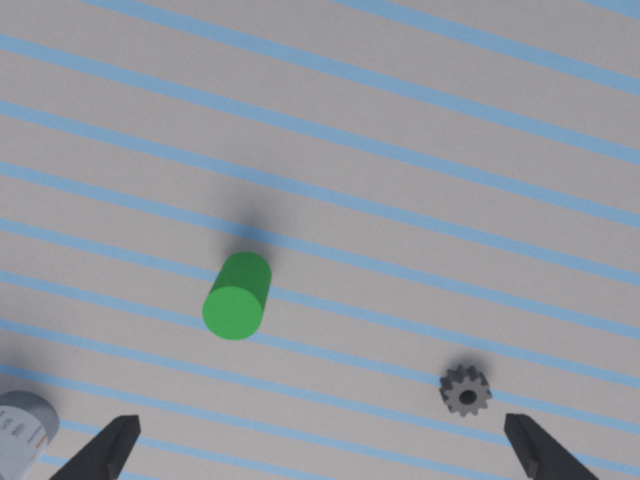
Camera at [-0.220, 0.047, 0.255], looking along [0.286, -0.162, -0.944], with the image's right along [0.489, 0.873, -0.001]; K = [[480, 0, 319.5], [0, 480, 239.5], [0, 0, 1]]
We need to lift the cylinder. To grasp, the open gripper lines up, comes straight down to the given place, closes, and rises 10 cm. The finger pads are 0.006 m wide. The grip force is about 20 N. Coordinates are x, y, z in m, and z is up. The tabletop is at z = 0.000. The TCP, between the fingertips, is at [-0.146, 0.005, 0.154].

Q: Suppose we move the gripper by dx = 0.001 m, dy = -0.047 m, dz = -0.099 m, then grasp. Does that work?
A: No

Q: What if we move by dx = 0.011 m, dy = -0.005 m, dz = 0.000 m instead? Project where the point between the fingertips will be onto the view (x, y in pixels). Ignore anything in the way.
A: [327, 457]

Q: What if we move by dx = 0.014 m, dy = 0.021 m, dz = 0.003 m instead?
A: [421, 437]

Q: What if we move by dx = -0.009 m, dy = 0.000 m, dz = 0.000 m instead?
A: [304, 394]

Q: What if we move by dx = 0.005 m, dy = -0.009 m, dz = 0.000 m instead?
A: [302, 447]

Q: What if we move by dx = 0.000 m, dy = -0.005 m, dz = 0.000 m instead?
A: [304, 429]

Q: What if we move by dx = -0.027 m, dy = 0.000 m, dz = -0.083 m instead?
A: [288, 233]
